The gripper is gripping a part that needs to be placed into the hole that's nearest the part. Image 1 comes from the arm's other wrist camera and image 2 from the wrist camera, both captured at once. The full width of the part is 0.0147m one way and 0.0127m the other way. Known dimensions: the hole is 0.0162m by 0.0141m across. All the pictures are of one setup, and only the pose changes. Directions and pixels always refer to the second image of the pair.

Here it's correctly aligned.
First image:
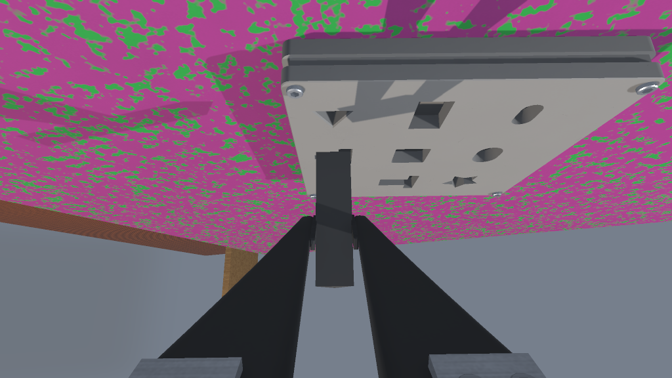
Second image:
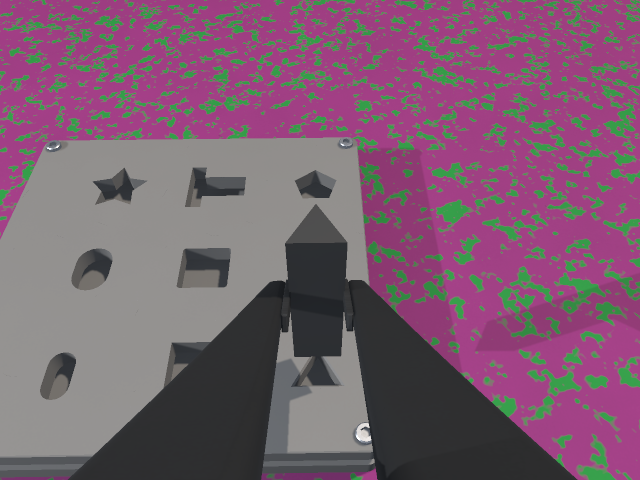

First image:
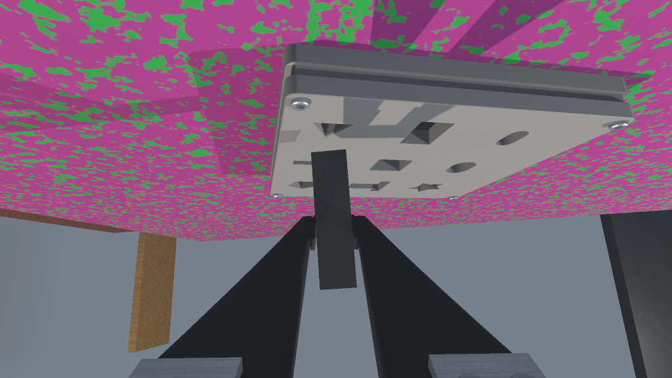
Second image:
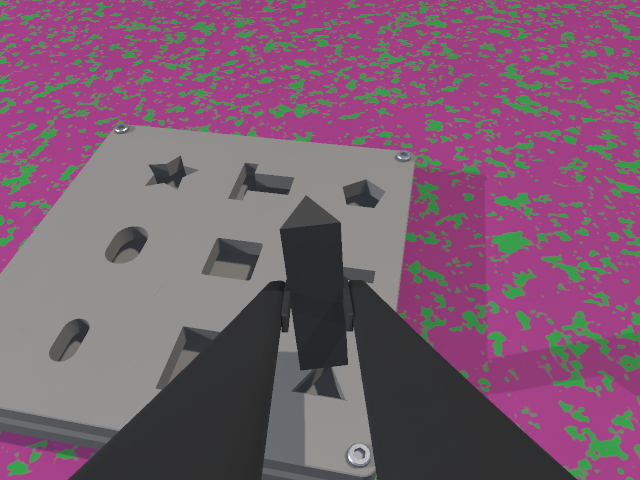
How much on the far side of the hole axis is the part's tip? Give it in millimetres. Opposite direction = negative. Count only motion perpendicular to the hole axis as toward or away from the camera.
2.9
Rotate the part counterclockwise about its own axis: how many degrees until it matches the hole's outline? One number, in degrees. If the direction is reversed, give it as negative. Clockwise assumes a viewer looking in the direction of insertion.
-17
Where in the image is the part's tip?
(322, 356)
